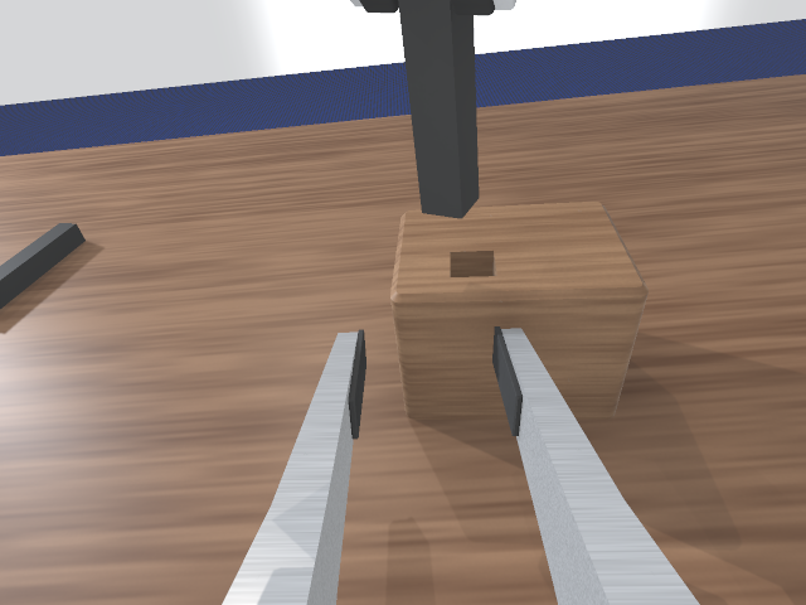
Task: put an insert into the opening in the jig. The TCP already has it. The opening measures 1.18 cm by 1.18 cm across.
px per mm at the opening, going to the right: 3.8
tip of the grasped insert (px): (450, 206)
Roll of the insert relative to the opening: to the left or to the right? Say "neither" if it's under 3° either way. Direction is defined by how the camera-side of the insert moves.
left
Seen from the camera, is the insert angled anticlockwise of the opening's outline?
No
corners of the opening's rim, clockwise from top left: (449, 252), (493, 250), (497, 276), (450, 277)
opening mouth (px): (472, 263)
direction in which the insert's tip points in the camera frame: [0.13, 0.78, 0.61]
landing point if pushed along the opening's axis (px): (452, 266)
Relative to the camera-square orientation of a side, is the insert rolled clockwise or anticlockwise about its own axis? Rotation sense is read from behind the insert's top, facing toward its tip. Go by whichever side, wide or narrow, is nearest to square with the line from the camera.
clockwise
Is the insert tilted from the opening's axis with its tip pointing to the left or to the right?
right
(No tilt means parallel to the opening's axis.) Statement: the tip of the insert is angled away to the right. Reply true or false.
true
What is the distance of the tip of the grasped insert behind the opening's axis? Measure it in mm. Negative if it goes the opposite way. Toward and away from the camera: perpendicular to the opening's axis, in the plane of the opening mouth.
-0.9
